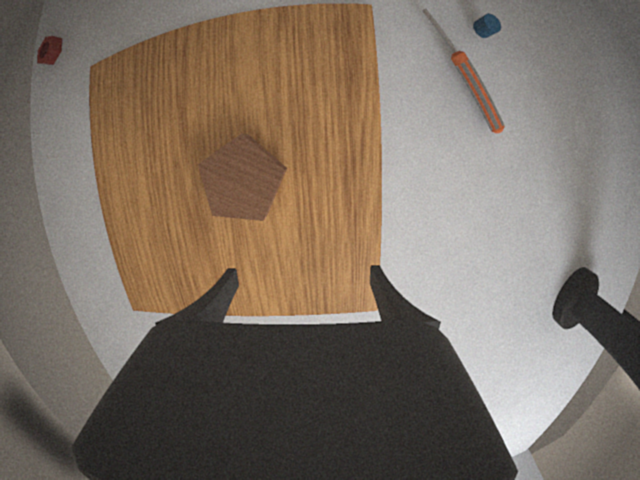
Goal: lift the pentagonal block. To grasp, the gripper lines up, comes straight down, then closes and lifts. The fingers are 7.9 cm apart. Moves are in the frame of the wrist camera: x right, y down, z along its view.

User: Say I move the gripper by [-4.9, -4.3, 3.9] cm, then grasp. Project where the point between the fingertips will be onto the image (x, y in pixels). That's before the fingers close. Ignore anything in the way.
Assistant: [241, 211]

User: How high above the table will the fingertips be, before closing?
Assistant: 1.0 cm

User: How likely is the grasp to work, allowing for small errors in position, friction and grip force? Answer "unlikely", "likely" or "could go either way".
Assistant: likely

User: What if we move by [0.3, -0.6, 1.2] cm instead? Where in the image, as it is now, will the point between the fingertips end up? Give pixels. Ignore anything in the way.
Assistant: [308, 263]

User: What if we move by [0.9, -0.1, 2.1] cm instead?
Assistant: [319, 270]

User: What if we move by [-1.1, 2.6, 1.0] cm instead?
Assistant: [287, 314]

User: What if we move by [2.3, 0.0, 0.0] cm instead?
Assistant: [342, 276]

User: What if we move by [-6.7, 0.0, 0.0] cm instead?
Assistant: [197, 273]

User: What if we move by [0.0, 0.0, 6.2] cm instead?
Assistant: [307, 265]

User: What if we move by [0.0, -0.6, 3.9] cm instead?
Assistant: [306, 260]
